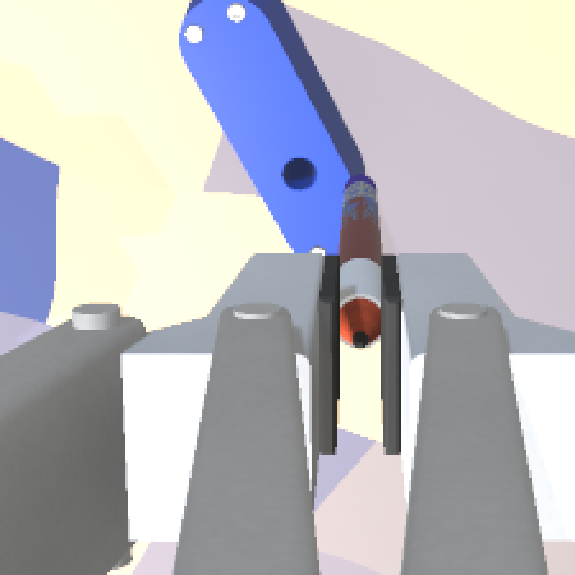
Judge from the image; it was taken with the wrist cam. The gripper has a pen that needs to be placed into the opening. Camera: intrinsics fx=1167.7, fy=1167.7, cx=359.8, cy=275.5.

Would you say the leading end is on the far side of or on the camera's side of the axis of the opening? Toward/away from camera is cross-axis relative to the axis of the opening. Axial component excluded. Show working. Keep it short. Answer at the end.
Leading end at [360, 189], opening at [299, 174]
Gap along the axis ≈ 7.1 mm
Pushed straight in, it lands at [359, 178]
Its miss has a component of 6.6 px away from the camera
Scale that way ≈ 3.87 px/mm
Offset = 6.6 / 3.87 = 1.7 mm
Answer: far side
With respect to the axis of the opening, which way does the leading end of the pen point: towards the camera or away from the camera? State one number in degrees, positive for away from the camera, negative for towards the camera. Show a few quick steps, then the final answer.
Leading end at [360, 189]
50 mm back along its center line: [360, 226]
If it were straight, that would be at [370, 287]
The difference has a component of 58.0 px towards the camera
At about 4.59 px/mm, that's 58.0 / 4.59 = 12.6 mm
Its tail end leans asin(12.6 / 50) = 15° that way, so its leading end points away from the camera
Answer: 15
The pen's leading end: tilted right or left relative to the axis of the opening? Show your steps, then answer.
Leading end at [360, 189]
50 mm back along its center line: [360, 226]
If it were straight, that would be at [370, 287]
The difference has a component of 8.2 px left
At about 5.11 px/mm, that's 8.2 / 5.11 = 1.6 mm
Its tail end leans asin(1.6 / 50) = 2° that way, so its leading end points right
Answer: right
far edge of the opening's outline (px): [300, 189]
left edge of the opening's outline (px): [282, 175]
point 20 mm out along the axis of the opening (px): [299, 207]
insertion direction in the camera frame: [-0.04, -0.45, 0.89]
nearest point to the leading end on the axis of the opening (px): [299, 185]
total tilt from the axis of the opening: 15°
